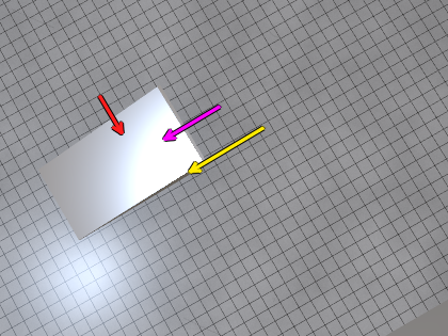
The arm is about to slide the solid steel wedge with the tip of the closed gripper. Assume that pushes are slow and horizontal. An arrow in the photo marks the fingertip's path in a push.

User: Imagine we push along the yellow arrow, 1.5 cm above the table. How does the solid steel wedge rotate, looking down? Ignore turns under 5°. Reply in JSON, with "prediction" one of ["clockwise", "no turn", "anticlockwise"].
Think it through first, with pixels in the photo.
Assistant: The push goes from (262, 128) to (190, 171).
In the photo, it goes mostly left.
The center of mass is at (136, 156).
The push's line passes below the center of mass.
Pushing left, below the center of mass, turns it clockwise.
Answer: {"prediction": "clockwise"}
